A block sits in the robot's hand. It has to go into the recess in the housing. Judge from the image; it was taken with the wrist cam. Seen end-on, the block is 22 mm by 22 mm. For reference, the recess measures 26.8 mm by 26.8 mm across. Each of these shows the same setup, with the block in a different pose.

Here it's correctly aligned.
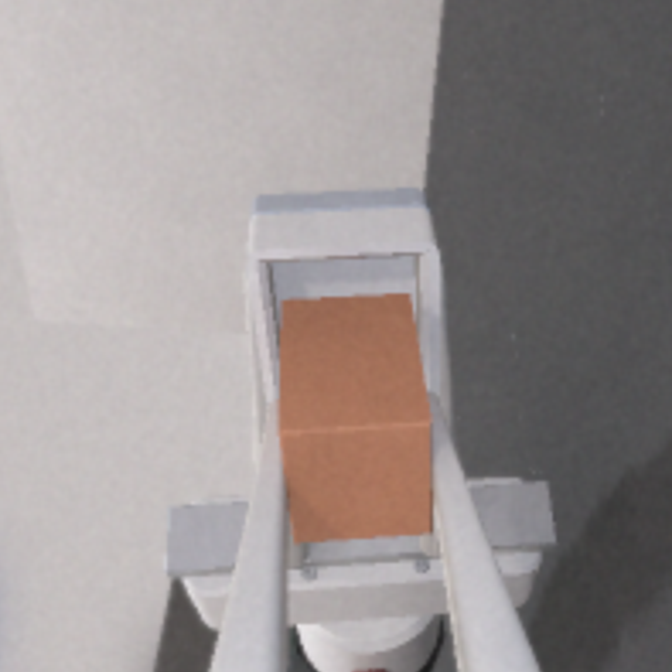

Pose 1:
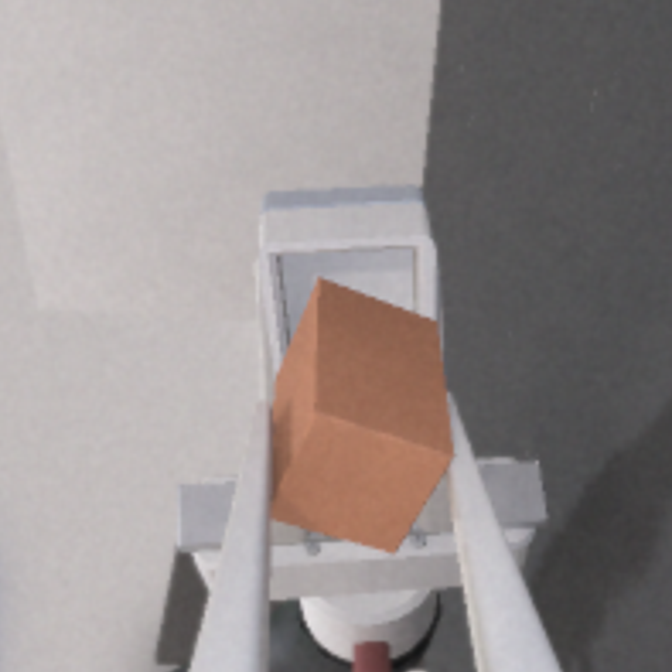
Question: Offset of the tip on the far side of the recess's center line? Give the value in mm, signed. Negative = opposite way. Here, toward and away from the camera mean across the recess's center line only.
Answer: -7
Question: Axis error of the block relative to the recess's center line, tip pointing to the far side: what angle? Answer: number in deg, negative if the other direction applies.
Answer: -1
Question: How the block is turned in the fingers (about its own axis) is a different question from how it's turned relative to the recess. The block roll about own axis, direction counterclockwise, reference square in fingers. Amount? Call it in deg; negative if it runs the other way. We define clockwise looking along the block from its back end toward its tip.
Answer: -25
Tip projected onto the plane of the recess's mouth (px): x=350, y=285
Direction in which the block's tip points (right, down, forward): [-0.07, -0.69, 0.72]

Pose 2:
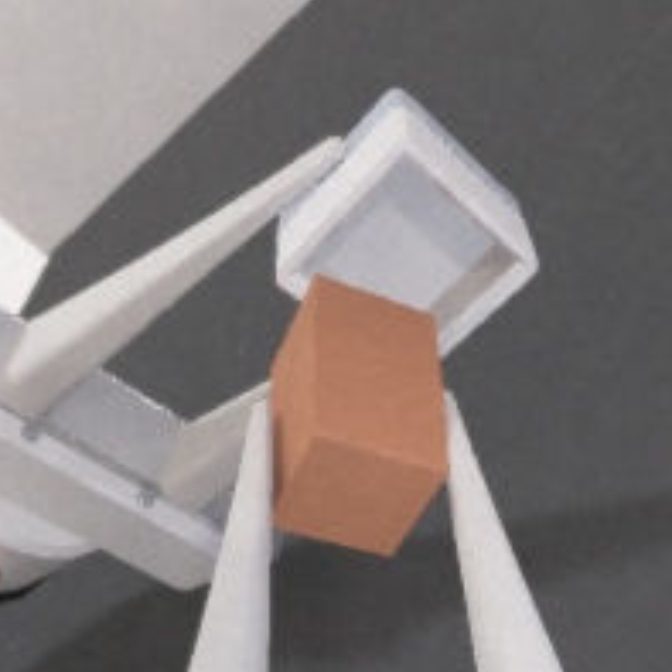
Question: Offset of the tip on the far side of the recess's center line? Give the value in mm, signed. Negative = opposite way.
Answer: 11
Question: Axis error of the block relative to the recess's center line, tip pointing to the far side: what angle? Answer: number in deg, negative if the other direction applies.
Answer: -6
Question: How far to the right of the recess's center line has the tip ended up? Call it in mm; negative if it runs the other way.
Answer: -11
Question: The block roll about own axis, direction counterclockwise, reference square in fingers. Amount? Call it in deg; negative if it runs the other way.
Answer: -26
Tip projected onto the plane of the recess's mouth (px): x=351, y=331
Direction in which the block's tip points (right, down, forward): [-0.07, -0.76, 0.64]
